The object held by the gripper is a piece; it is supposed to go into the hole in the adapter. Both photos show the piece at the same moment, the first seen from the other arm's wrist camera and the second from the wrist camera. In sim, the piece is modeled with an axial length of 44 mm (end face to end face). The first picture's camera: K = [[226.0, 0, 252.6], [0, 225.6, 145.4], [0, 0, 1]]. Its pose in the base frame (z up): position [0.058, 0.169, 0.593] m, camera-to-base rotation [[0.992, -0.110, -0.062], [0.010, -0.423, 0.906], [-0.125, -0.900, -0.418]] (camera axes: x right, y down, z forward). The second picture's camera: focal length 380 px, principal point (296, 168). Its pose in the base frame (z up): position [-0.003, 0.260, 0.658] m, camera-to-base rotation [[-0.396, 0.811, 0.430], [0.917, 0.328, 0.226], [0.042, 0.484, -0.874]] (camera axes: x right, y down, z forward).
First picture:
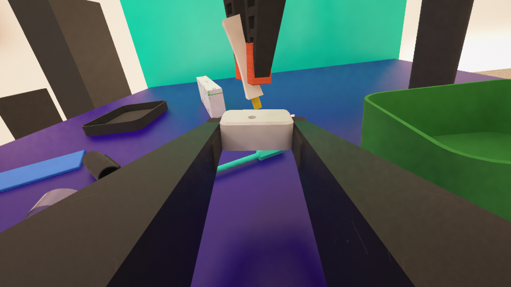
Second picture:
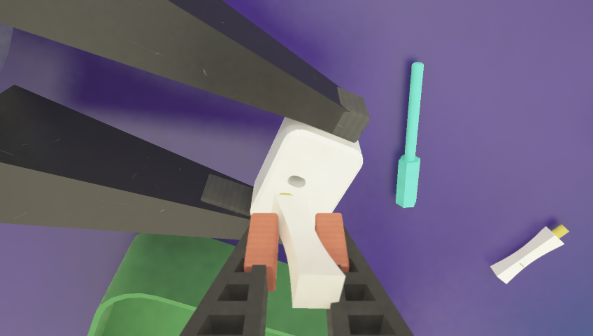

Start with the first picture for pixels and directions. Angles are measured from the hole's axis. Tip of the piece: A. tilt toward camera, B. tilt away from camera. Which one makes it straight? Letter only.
B
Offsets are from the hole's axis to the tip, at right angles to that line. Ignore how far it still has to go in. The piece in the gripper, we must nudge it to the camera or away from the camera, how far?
Away from the camera, 2.5 mm.
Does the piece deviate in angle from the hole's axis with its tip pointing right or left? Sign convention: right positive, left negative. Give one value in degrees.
17
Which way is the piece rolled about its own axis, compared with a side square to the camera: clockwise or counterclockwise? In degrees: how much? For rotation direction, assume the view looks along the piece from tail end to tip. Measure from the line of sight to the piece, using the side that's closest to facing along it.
Unclear from this view: somewhere between 20° clockwise and 24° counterclockwise. I'd look again from closer, or from another side.
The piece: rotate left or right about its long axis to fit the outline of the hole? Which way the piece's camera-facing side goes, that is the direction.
Left
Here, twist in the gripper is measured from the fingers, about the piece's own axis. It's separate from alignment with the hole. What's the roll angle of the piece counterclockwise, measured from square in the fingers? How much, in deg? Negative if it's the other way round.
-11
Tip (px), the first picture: (258, 107)
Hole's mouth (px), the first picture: (252, 117)
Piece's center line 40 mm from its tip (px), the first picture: (233, 27)
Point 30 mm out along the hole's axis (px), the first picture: (251, 59)
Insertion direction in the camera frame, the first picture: [0.02, 0.91, 0.42]
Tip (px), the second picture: (284, 198)
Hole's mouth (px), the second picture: (296, 182)
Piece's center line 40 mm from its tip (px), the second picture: (314, 280)
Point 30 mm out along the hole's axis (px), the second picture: (296, 254)
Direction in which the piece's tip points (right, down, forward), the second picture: [-0.18, -0.35, 0.92]
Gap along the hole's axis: 5.9 mm
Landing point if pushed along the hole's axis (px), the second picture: (285, 186)
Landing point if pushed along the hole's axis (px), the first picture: (258, 118)
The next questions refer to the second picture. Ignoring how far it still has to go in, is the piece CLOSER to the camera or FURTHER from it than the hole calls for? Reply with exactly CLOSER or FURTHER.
FURTHER
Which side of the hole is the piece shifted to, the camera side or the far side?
The far side, 2.0 mm.
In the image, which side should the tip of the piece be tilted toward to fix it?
Right
